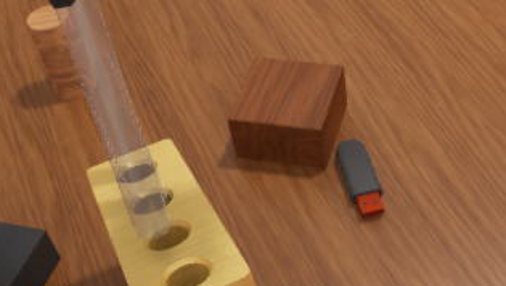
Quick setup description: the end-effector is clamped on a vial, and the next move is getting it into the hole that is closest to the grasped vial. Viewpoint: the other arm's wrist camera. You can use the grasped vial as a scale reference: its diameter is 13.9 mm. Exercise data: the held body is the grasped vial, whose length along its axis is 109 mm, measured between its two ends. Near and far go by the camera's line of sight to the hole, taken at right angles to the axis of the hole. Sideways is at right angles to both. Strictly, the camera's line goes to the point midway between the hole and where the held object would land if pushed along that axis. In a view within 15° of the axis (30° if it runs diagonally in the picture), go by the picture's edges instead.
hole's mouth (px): (167, 234)
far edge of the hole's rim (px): (163, 224)
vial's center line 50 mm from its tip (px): (114, 115)
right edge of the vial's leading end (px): (170, 225)
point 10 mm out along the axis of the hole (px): (159, 214)
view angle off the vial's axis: 60°
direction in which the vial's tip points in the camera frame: [0.16, 0.85, 0.50]
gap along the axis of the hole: 5.2 mm
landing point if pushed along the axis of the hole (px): (158, 241)
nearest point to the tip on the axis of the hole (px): (163, 224)
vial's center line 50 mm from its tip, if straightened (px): (109, 119)
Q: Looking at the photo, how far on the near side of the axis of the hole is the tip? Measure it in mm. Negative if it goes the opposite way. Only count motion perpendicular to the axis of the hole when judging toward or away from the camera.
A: +2.1
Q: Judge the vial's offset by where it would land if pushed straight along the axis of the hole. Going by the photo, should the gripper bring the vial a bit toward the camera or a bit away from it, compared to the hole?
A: A bit away from the camera, 2.1 mm.
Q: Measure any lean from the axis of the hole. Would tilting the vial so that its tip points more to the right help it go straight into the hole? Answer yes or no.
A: yes
